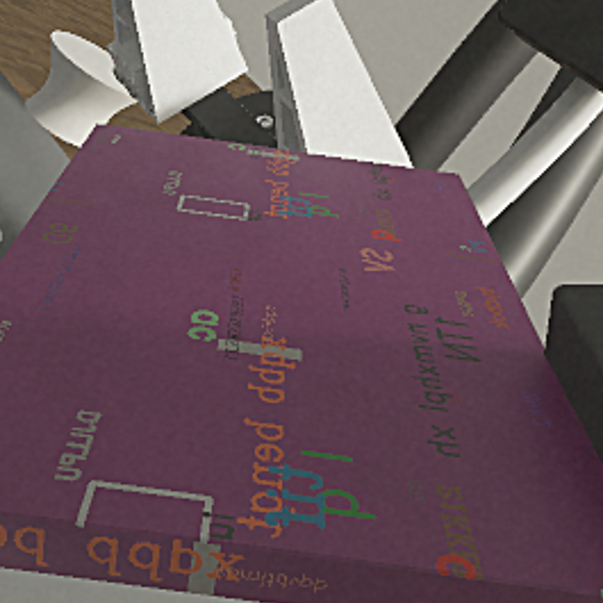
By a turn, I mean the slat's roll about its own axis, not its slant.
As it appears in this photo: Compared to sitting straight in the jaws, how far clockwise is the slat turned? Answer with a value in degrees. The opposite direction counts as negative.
8
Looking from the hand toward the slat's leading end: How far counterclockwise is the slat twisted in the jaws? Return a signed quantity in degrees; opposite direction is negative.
-8
